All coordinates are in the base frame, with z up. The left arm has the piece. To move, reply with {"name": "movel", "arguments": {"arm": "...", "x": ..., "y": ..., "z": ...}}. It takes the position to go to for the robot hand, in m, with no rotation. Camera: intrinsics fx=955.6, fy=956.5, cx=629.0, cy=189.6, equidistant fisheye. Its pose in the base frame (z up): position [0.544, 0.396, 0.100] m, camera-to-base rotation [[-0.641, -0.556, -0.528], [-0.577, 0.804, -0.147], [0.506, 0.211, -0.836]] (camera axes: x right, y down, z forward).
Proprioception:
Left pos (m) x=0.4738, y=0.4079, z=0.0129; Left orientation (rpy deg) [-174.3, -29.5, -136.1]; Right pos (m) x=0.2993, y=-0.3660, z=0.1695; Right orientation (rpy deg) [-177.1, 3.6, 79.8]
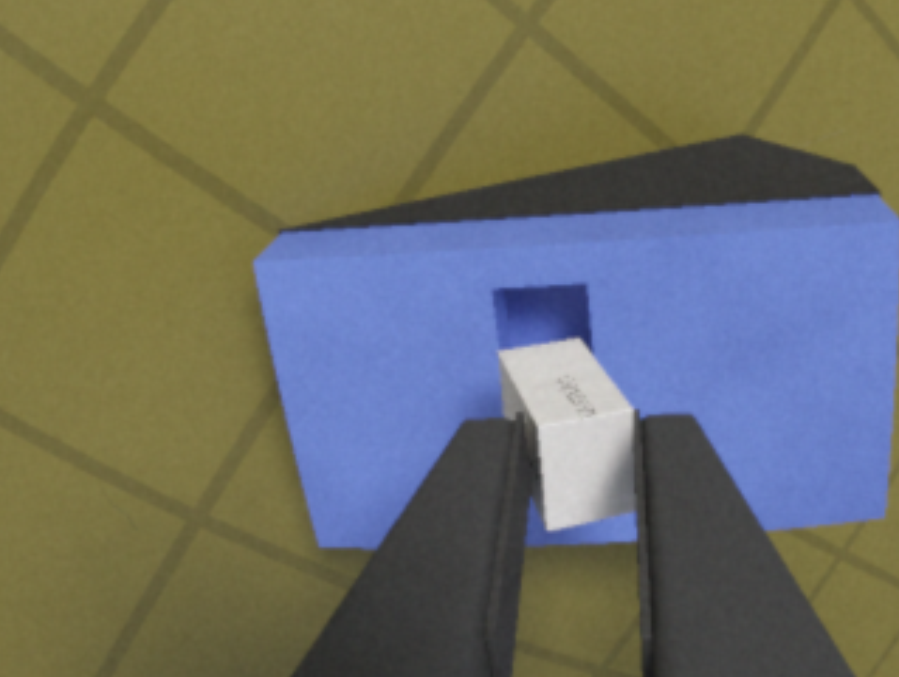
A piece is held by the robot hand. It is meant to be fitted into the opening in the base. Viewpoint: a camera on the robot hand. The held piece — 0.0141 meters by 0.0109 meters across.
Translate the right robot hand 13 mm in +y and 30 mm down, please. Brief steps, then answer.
Now at x=0.2993, y=-0.3660, z=0.1695
Move by x=0.0000, y=0.0130, z=-0.0300
x: 0.2993 + 0.0000 = 0.2993
y: -0.3660 + 0.0130 = -0.3530
z: 0.1695 - 0.0300 = 0.1395
Final answer: {"name": "movel", "arguments": {"arm": "right", "x": 0.2993, "y": -0.3530, "z": 0.1395}}
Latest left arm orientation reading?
[-174.3, -29.5, -136.1]
